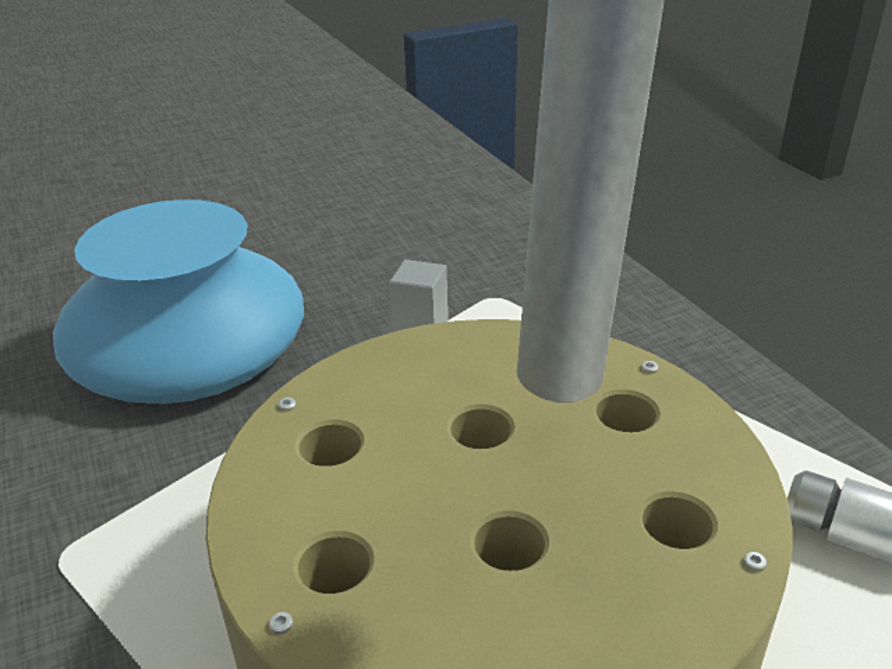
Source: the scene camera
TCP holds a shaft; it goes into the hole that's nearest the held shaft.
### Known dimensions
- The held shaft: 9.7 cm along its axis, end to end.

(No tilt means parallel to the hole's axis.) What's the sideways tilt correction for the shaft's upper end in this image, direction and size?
Left, 3°
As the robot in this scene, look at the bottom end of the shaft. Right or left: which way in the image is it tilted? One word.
left
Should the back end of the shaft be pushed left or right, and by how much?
Left, 3°
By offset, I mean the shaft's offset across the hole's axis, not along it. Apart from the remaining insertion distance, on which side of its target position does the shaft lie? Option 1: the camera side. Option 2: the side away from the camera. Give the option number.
1
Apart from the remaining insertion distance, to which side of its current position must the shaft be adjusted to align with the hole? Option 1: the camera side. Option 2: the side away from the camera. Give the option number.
2
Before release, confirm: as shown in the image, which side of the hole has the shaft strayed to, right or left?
Right
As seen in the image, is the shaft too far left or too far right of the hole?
Too far right
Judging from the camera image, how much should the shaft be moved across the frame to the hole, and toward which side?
9 mm toward the left
